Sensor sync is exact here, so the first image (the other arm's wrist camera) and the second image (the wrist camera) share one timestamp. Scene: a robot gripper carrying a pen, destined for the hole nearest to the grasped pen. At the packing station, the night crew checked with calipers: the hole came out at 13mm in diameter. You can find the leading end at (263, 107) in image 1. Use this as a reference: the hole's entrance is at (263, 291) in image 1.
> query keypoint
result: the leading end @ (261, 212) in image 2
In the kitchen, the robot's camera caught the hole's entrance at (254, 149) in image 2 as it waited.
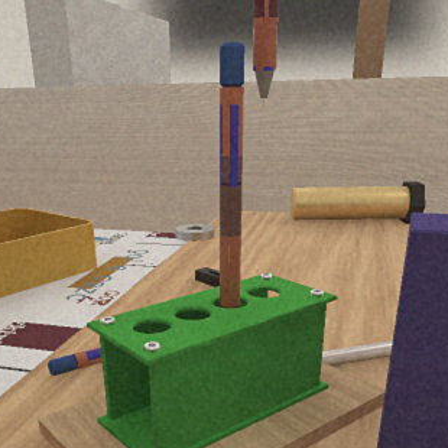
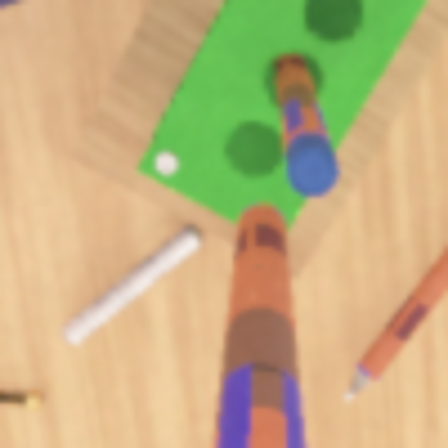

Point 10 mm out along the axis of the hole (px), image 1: (264, 267)
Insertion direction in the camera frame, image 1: [0.02, 0.91, 0.42]
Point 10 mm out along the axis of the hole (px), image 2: (254, 159)
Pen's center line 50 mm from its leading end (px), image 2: (260, 299)
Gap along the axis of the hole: 67.1 mm
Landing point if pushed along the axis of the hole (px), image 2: (260, 131)
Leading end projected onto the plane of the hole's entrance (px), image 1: (257, 294)
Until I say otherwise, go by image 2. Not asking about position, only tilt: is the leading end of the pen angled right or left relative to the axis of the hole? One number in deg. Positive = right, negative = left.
0.5
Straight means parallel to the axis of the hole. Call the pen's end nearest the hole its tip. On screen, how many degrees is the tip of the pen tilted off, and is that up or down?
3.9°, down
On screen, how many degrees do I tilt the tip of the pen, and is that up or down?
3.9°, up
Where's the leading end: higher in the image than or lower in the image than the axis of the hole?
Higher
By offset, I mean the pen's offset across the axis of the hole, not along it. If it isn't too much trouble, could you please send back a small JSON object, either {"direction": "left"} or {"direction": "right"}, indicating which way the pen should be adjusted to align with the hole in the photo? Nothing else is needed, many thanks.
{"direction": "left"}
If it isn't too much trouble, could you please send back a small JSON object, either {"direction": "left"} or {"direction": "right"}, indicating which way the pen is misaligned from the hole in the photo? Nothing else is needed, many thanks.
{"direction": "right"}
